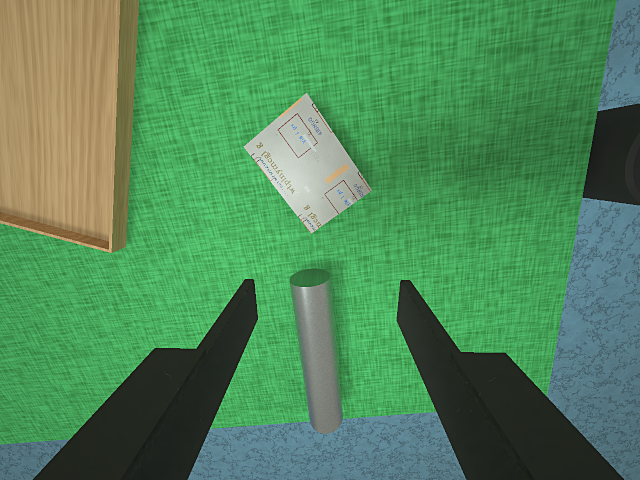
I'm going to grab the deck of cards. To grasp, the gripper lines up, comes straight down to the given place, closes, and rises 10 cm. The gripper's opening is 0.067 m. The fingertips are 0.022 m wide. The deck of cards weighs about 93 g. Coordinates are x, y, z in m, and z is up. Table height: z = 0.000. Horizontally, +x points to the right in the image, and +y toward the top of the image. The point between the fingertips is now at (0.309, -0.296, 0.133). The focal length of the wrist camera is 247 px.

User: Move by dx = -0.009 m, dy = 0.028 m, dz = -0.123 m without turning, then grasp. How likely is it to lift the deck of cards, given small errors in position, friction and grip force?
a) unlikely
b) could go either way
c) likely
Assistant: a

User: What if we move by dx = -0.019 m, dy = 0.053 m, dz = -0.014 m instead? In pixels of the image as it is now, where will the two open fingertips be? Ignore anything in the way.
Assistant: (216, 183) and (358, 183)

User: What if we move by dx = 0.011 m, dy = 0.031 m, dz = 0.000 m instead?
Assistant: (275, 236) and (428, 236)
